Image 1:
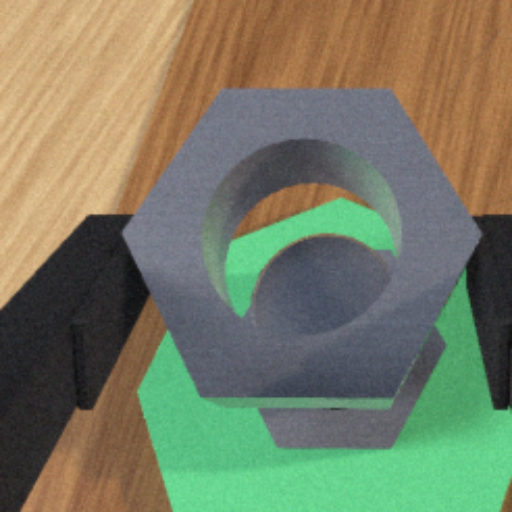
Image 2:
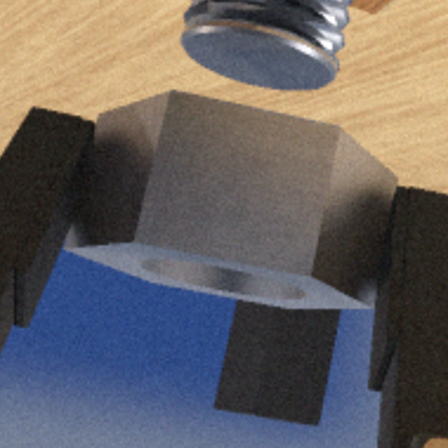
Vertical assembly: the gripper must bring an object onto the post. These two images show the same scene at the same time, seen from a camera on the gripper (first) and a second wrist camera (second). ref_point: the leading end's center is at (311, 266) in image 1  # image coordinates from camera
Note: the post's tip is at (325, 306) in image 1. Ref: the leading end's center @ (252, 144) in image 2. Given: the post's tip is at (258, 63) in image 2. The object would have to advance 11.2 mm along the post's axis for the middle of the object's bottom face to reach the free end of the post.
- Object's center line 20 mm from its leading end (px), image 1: (302, 234)
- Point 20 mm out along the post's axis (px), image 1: (319, 282)
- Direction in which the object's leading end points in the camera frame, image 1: [0.00, 0.38, 0.92]
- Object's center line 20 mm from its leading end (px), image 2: (223, 277)
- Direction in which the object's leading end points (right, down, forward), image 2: [0.16, -0.95, 0.25]
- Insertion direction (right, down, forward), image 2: [0.16, -0.95, 0.25]
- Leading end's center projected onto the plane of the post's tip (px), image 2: (268, 74)
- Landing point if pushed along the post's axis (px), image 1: (315, 280)
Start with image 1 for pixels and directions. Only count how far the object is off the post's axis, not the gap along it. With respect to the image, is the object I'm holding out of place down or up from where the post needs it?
up
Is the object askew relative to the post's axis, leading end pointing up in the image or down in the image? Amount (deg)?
0°
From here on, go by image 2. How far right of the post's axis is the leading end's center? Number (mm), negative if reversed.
2
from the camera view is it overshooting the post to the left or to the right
to the right
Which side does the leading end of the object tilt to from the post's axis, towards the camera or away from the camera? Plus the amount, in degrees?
0°
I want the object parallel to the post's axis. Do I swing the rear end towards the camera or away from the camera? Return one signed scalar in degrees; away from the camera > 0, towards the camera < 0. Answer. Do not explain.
0
